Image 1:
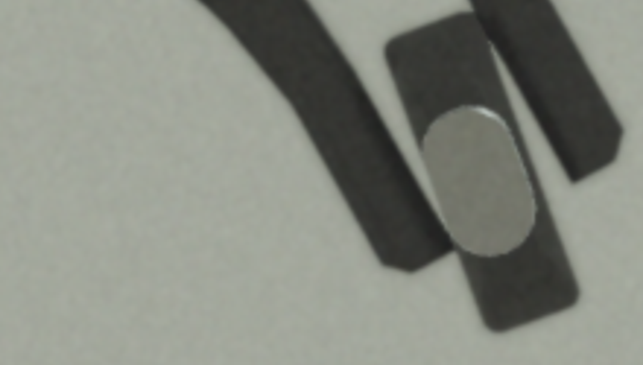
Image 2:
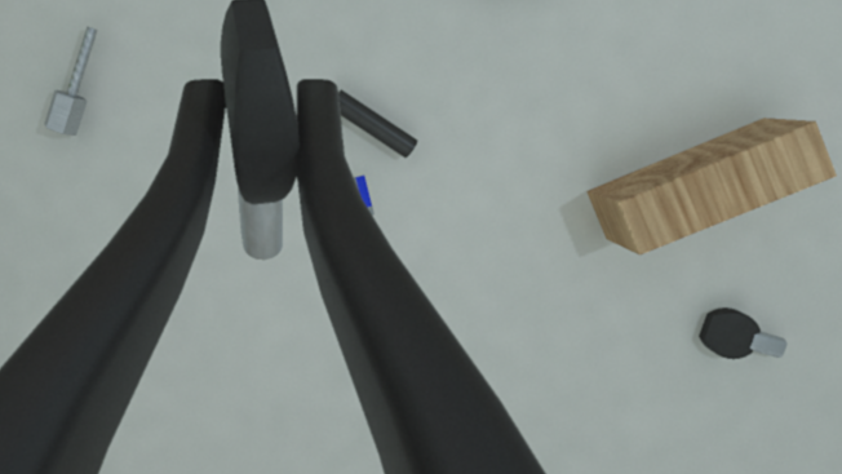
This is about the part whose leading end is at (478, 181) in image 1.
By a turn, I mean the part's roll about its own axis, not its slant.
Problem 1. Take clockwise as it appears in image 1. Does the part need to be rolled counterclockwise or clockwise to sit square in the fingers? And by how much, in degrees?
9.0° counterclockwise
